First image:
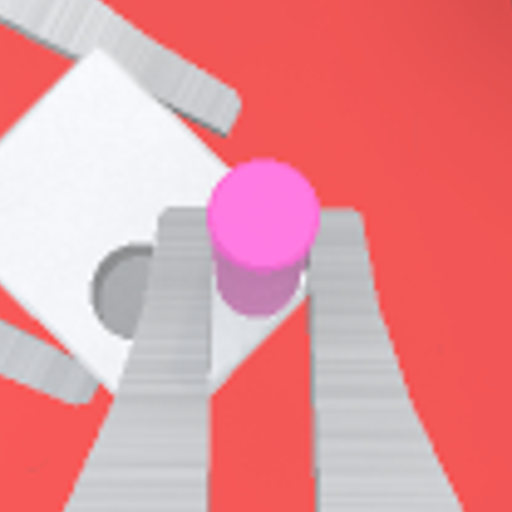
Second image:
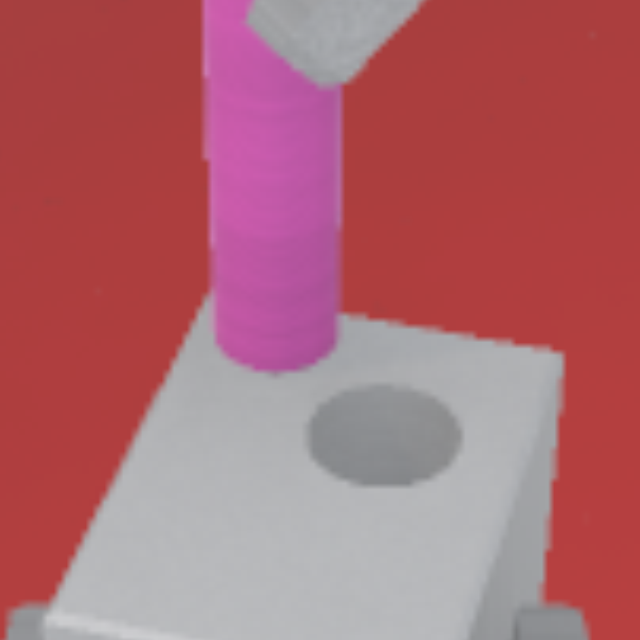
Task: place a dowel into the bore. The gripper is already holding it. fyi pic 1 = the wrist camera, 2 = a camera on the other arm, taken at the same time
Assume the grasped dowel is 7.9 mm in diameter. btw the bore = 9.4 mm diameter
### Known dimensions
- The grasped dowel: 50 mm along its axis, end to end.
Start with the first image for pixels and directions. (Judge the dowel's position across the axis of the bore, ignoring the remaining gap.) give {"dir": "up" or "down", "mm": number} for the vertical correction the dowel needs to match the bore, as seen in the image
{"dir": "down", "mm": 1}
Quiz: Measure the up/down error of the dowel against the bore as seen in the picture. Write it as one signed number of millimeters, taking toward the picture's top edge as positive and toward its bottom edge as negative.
+1 mm
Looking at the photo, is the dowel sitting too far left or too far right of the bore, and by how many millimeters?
Too far right, 11 mm
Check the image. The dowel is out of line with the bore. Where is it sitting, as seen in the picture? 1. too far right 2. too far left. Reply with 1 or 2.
1
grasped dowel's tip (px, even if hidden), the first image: (257, 277)
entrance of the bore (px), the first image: (139, 292)
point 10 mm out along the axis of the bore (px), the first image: (134, 283)
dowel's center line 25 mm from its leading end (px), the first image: (259, 251)
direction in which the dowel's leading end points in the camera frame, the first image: [0.00, 0.07, 1.00]
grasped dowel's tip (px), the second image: (276, 337)
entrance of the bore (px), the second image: (383, 435)
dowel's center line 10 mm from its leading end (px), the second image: (275, 202)
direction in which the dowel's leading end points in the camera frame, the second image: [0.02, 0.69, 0.73]
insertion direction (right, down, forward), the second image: [0.02, 0.69, 0.73]
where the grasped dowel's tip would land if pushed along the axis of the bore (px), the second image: (276, 338)
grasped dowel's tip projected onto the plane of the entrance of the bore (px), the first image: (257, 277)
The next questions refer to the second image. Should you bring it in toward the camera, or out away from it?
In toward the camera
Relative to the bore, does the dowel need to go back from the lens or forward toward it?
Forward toward the lens, 9 mm.
